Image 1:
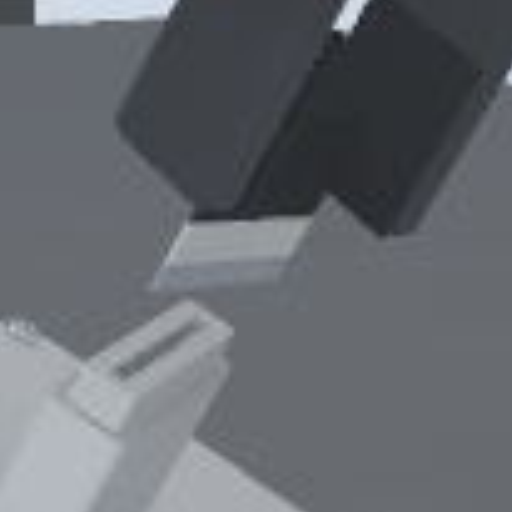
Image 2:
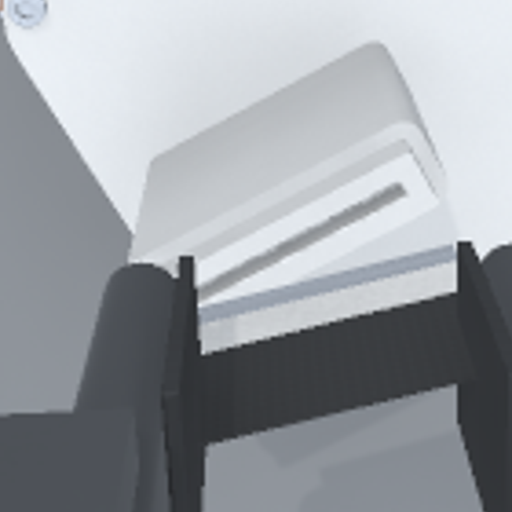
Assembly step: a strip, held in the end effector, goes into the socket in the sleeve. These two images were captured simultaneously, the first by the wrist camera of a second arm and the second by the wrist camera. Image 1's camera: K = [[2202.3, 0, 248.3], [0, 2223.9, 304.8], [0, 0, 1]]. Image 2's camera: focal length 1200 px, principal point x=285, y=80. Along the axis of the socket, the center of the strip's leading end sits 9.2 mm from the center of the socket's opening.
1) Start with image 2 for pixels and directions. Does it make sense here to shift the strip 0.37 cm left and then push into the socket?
No. Roll the strip 14° counterclockwise, as seen from its rear end. Then make that move, and guide it straight in.

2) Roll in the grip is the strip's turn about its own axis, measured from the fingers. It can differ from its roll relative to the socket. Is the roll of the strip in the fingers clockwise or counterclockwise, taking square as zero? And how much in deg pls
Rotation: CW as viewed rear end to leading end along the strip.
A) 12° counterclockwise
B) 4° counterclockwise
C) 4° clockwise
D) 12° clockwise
A

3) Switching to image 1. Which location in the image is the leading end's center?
x=214, y=284

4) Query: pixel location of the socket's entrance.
x=163, y=345

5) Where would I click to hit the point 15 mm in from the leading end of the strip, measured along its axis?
x=273, y=185

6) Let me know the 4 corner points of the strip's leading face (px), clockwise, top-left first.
x=150, y=289, x=269, y=276, x=273, y=280, x=154, y=293

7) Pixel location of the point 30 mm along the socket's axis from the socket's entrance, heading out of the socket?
x=277, y=144

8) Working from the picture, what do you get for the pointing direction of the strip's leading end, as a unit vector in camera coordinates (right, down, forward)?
[-0.49, 0.80, 0.35]

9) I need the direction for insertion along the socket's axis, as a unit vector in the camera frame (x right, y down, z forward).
[-0.47, 0.81, 0.34]

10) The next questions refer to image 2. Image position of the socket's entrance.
x=286, y=250

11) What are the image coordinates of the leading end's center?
x=322, y=279

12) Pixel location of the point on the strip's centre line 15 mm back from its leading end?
x=332, y=350

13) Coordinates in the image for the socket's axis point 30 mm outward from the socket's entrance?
x=296, y=387

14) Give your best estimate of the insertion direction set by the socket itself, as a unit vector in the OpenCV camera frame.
[-0.03, -0.30, 0.95]

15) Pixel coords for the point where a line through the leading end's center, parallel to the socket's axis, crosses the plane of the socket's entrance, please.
x=317, y=243

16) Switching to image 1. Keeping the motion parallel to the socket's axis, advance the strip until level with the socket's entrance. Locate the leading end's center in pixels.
x=180, y=344
